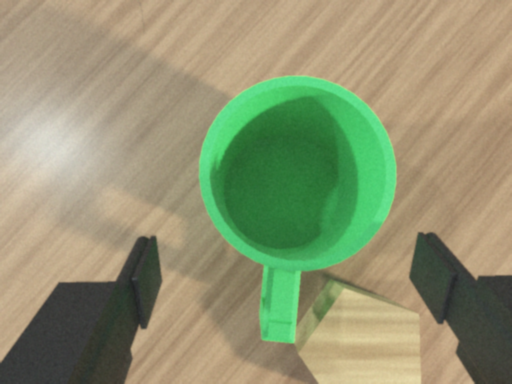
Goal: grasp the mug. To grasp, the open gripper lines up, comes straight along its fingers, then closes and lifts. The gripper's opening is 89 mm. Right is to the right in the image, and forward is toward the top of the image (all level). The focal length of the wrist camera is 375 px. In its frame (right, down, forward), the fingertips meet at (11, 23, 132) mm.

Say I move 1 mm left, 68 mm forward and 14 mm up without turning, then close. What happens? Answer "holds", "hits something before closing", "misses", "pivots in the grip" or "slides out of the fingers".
misses
